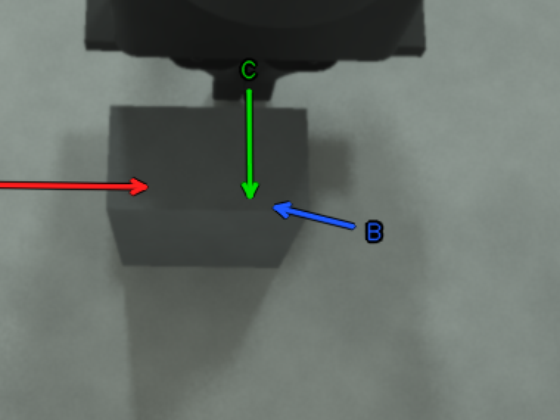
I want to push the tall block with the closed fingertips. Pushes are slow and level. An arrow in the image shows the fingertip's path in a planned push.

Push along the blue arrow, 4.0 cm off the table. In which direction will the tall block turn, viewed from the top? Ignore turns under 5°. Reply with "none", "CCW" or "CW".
none
